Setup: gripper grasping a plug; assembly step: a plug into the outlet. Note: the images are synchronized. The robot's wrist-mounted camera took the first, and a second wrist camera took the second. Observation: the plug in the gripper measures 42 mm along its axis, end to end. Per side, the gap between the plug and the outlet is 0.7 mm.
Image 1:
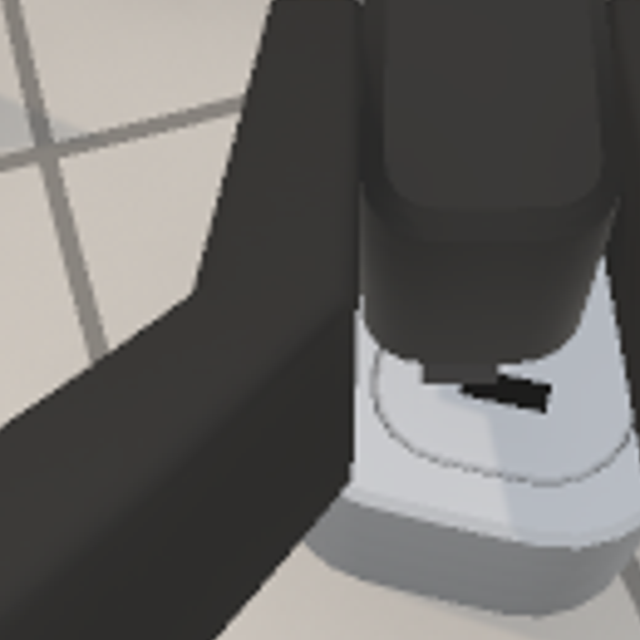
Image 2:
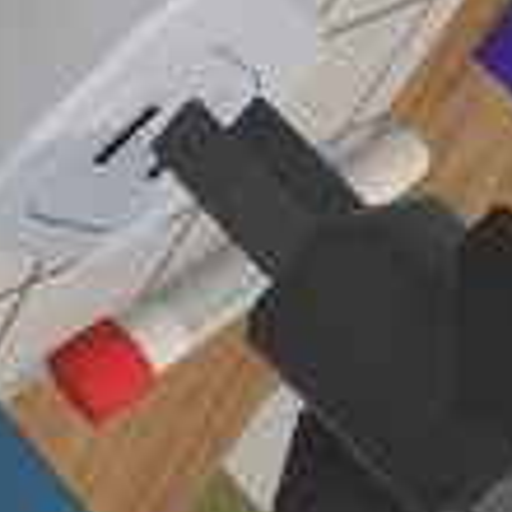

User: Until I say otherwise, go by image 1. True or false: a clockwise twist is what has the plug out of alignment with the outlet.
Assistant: False
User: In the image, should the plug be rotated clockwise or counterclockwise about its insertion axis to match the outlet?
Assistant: clockwise
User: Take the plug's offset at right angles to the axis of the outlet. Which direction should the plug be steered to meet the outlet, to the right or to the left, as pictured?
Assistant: It should be steered to the right.
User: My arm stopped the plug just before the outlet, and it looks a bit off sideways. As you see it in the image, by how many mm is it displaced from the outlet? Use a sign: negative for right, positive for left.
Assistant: +5.8 mm
